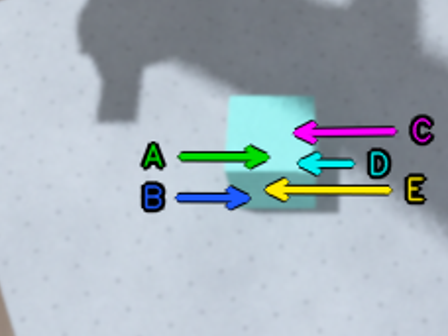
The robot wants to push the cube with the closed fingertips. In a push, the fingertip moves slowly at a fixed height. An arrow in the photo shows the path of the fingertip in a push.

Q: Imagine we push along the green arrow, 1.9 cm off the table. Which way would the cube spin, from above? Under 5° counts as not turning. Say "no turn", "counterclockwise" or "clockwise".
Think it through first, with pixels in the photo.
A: The push goes from (182, 156) to (264, 157).
In the photo, it goes mostly right.
The center of mass is at (273, 153).
The push's line passes through the center of mass.
Pushing right, through the center of mass, slides it with almost no turn.
Answer: no turn
